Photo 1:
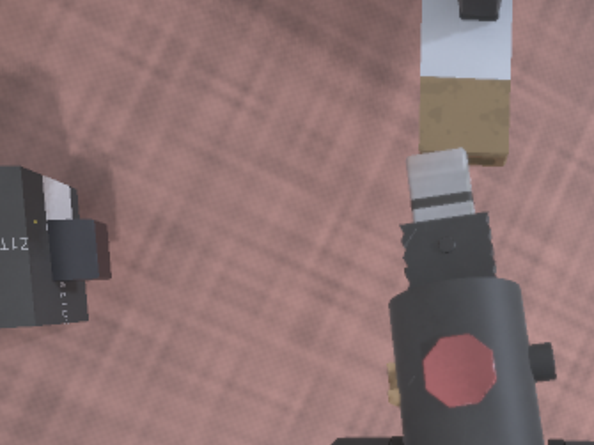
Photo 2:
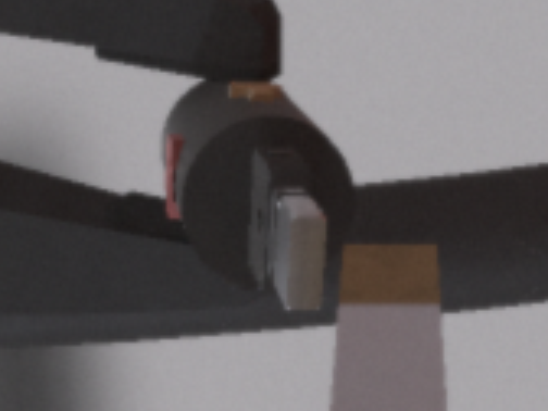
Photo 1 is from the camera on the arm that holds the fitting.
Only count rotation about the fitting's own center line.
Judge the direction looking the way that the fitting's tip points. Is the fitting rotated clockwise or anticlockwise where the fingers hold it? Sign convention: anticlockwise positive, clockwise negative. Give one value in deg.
4.3
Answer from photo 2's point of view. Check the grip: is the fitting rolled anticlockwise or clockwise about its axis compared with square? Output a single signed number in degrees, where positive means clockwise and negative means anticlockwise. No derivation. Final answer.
4.3
